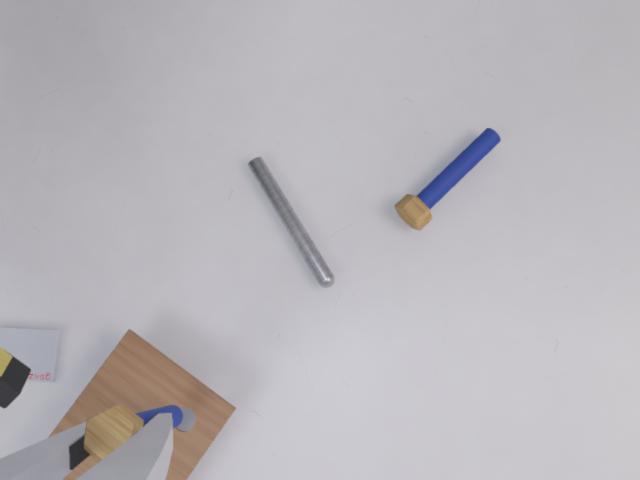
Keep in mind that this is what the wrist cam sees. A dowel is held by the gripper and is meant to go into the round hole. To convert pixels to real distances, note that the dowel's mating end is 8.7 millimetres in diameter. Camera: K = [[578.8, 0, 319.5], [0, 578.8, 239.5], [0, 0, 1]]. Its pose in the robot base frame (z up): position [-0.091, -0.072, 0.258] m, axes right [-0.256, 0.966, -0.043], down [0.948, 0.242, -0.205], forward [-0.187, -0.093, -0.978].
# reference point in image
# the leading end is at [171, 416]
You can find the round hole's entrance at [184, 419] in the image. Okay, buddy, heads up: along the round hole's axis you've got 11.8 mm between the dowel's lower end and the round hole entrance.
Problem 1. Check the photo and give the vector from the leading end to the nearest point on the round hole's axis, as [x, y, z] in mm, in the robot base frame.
[1.7, 2.1, 0.0]
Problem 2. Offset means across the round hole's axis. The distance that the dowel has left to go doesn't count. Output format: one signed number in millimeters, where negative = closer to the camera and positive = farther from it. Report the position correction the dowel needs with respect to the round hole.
-0.8
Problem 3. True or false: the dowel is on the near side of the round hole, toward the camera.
False
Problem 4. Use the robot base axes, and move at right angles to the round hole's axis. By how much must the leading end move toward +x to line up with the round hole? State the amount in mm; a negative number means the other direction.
1.7
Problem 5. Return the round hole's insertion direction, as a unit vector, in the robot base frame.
[0.00, 0.00, -1.00]
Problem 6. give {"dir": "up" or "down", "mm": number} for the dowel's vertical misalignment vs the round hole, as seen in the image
{"dir": "up", "mm": 2.5}
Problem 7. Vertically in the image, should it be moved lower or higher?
Lower
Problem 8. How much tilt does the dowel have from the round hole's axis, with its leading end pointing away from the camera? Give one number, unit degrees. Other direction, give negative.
-2
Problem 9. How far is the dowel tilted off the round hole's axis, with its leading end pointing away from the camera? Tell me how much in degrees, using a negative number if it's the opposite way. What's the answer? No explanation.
-2
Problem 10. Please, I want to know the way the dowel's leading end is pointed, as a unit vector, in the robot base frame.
[-0.01, 0.03, -1.00]
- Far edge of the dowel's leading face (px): [161, 420]
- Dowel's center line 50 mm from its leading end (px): [116, 433]
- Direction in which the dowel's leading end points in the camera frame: [0.08, 0.20, 0.98]
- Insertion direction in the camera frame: [0.04, 0.20, 0.98]
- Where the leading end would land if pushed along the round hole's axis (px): [180, 413]
